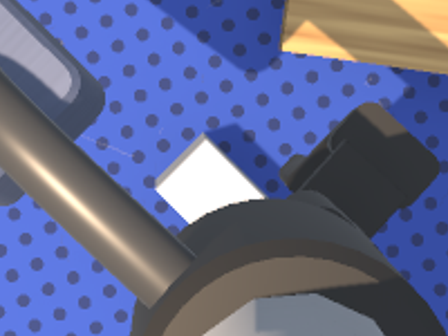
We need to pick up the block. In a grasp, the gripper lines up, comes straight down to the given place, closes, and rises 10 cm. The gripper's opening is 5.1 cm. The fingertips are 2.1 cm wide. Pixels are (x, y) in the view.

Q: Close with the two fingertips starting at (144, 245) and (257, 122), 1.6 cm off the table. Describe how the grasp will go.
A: It's held firmly, and lifts cleanly.
